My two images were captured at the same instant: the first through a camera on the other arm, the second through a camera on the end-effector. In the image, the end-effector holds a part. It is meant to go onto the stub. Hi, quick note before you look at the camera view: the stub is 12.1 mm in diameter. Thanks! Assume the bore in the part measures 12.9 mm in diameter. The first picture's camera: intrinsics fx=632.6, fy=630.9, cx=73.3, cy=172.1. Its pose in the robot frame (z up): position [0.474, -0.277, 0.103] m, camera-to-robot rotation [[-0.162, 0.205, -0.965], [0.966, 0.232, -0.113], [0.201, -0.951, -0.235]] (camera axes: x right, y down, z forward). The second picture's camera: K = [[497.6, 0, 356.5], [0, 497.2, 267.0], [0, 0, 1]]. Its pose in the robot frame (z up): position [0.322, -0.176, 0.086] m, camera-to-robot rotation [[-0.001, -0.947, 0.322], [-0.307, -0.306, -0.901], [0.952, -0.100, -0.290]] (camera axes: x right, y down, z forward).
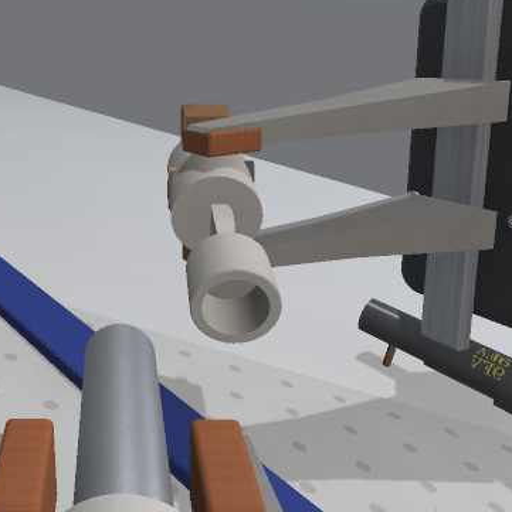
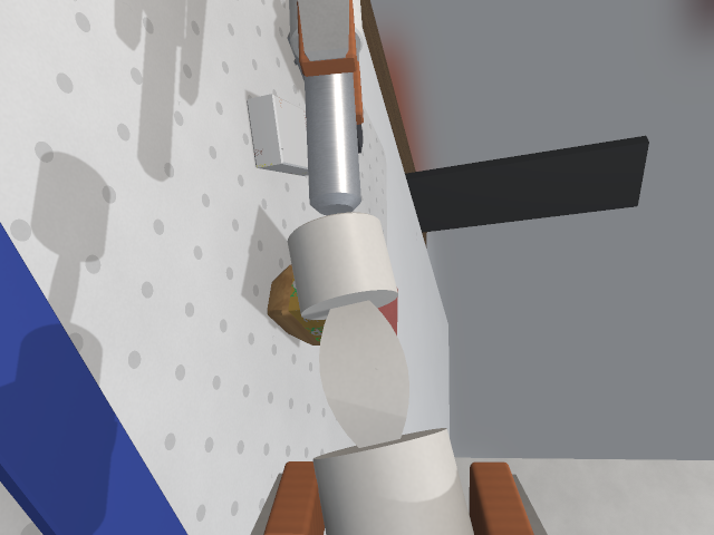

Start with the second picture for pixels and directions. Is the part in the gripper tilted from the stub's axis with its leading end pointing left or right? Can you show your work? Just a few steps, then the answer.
Leading end at [334, 232]
50 mm back along its center line: [398, 528]
If it were straight, that would be at [349, 530]
The difference has a component of 47.8 px right
At about 6.35 px/mm, that's 47.8 / 6.35 = 7.5 mm
Its tail end leans asin(7.5 / 50) = 9° that way, so its leading end points left
Final answer: left

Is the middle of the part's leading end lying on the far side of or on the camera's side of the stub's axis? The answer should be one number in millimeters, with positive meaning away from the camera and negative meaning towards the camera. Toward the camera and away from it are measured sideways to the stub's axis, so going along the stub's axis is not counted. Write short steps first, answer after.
The second picture: leading end at [334, 232], stub at [335, 210]
The first picture: leading end at [235, 307], stub at [119, 349]
Let g be the gap along the axis, d the offset away from the second picture's camera, and s the offset to the right in the second picture
s ≈ -0.6 mm
In the second picture it looks 4.0 mm out along the axis: 0.94 g + 0.34 d = 4.0
In the first picture it looks 22.3 mm across the axis (right is positive): -1.0 d - 0.1 s = 22.3
Solving: g = 12.3 mm, d = -22.2 mm
Final answer: -22.2

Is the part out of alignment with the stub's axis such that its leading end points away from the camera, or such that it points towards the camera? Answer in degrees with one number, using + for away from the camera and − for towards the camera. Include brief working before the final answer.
If it were straight, the part would be seen about 73° from end-on
It's seen about 69° from end-on
Its tail end leans 73 - 69 = 4° towards the camera, so its leading end points away from the camera
Final answer: 4
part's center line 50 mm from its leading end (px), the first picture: [211, 194]
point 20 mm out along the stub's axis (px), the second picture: [340, 294]
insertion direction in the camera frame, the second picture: [-0.06, -0.97, 0.23]
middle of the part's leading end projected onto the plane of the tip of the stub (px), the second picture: [330, 170]
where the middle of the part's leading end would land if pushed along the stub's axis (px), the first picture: [248, 340]

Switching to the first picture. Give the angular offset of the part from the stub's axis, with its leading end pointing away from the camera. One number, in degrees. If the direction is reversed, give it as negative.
8

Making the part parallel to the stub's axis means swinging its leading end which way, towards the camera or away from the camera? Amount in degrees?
towards, 8°
